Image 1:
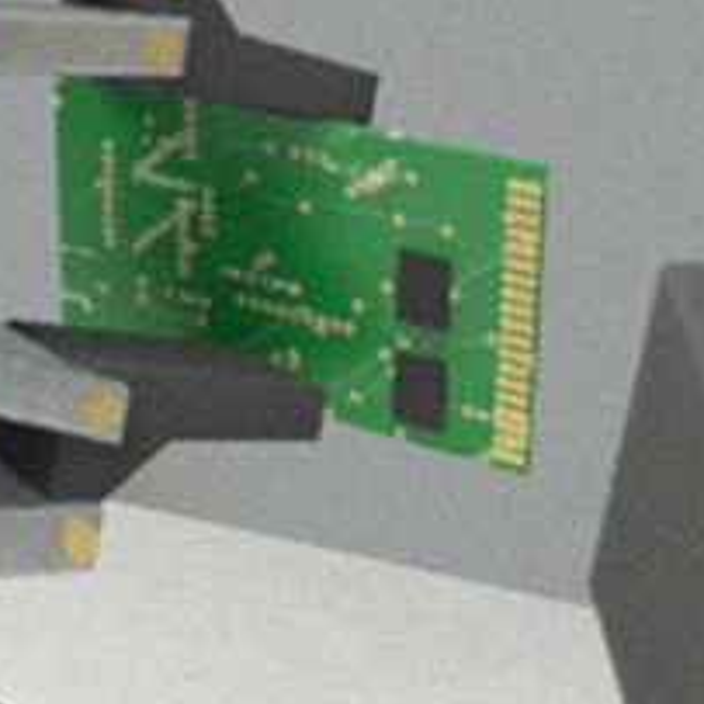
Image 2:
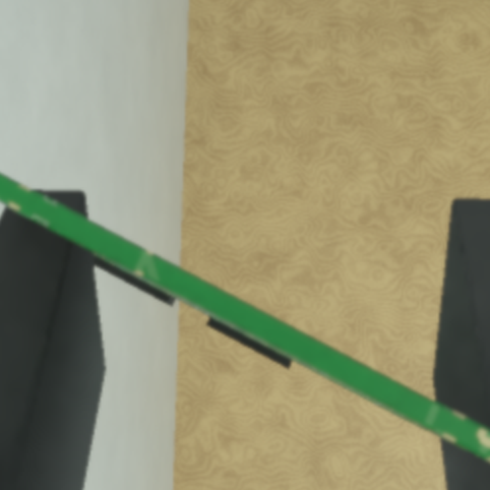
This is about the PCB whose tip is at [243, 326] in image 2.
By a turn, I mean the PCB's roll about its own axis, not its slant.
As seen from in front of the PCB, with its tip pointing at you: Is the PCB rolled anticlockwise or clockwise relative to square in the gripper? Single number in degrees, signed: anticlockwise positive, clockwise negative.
26
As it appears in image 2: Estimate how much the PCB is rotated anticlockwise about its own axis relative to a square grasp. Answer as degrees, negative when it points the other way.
-26
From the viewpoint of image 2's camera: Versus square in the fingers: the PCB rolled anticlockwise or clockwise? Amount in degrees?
26° clockwise
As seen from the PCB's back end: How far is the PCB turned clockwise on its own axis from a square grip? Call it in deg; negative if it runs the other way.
26
